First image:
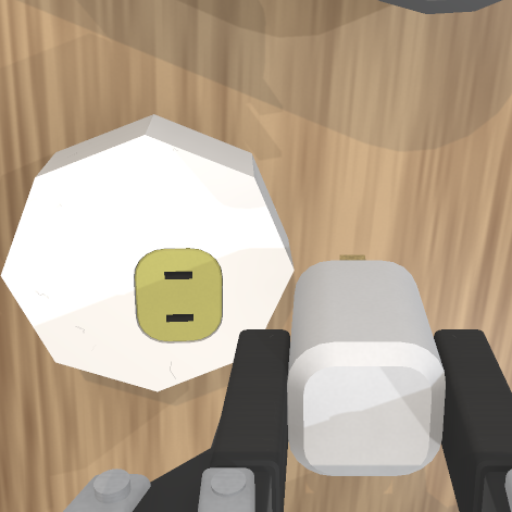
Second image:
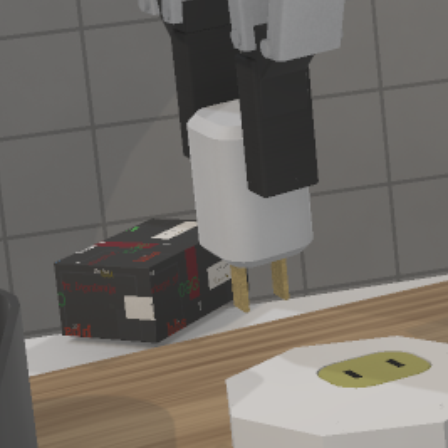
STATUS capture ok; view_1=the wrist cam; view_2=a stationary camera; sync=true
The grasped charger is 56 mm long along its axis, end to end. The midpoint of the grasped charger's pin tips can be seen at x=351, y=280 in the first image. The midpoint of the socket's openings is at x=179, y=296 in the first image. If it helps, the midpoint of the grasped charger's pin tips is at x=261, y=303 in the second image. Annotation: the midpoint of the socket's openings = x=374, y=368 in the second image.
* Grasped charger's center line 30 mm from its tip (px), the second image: x=252, y=202
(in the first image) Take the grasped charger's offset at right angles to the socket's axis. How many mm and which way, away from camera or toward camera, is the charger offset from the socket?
5.0 mm toward the camera.
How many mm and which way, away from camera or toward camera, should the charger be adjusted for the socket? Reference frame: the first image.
5.0 mm away from the camera.
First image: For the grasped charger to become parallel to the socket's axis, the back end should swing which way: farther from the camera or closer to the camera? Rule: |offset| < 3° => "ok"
Farther
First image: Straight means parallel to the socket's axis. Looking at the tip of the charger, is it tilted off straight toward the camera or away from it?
Away
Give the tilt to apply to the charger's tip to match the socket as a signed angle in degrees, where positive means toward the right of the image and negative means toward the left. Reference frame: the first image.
-7°
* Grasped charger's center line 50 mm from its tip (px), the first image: x=364, y=399
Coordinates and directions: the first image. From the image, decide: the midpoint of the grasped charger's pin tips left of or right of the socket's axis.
Right
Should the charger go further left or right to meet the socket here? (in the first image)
left
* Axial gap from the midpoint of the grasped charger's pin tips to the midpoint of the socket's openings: 0.0099 m
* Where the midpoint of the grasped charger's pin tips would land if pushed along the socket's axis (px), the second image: x=265, y=337
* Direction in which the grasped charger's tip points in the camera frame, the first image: [0.00, -0.30, 0.96]
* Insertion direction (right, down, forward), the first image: [-0.12, -0.35, 0.93]
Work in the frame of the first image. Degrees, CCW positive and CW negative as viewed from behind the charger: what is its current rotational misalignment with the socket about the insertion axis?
2°
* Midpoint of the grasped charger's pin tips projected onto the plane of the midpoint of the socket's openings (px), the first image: x=345, y=262
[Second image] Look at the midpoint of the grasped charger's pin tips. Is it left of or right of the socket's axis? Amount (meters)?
Left, 0.0280 m
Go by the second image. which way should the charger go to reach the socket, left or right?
right
